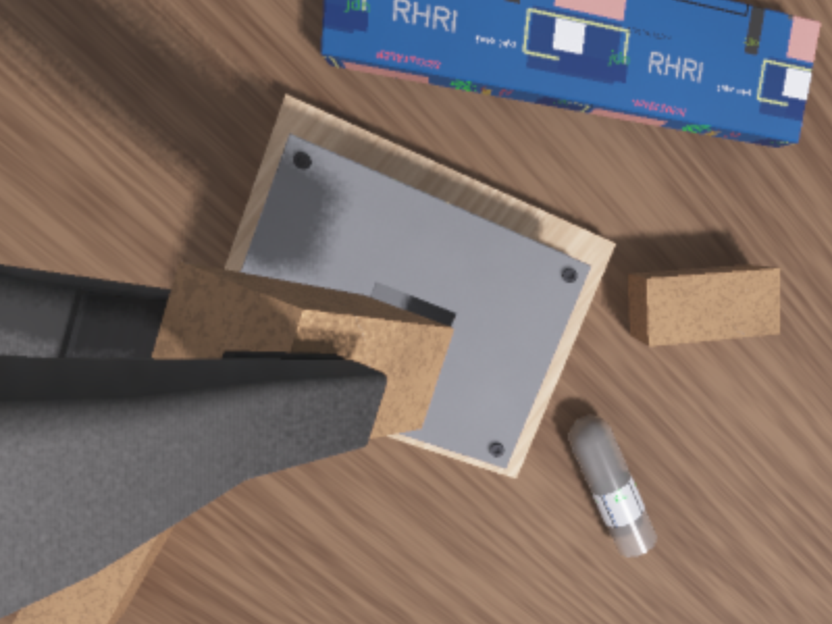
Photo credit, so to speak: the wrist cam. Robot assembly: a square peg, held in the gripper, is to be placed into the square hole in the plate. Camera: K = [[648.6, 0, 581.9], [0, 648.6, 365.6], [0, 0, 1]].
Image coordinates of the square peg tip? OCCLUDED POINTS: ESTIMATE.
(392, 361)

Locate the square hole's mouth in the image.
(402, 336)

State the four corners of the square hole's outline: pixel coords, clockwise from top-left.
(375, 281), (456, 313), (426, 388), (346, 359)

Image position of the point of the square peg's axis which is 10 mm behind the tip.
(367, 360)

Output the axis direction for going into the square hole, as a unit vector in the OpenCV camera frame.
[-0.20, -0.21, 0.96]

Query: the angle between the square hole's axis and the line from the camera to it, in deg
10°

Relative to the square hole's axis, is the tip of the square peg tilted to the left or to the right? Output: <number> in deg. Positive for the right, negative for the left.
+26

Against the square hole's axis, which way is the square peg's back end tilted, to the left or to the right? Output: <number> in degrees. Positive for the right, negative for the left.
-26

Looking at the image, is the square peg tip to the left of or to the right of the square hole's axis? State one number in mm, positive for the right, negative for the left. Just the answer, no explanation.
+1.2

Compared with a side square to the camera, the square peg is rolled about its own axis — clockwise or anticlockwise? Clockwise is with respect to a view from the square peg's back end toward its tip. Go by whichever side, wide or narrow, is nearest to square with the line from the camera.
clockwise

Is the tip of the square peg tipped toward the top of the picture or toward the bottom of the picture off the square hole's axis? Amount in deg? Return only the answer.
down, 12°

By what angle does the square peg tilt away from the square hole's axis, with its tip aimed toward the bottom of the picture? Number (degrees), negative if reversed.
+12

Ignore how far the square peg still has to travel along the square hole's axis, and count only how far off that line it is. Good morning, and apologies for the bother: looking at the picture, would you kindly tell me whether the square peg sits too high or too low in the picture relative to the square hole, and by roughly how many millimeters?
Too high, by 2.4 mm
